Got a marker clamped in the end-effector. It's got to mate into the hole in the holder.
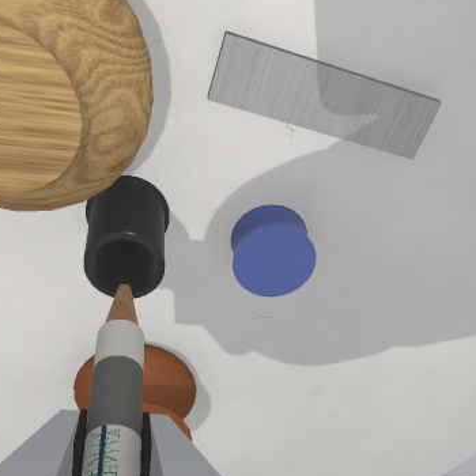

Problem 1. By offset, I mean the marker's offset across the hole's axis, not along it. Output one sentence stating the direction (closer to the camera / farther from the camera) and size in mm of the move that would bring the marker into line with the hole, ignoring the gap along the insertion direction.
Move it 1.4 mm closer to the camera.
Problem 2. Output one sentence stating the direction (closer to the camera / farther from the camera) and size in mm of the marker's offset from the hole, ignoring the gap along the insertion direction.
The marker is 1.4 mm farther from the camera.
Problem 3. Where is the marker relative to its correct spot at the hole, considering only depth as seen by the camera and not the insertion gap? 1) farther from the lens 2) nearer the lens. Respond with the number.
1
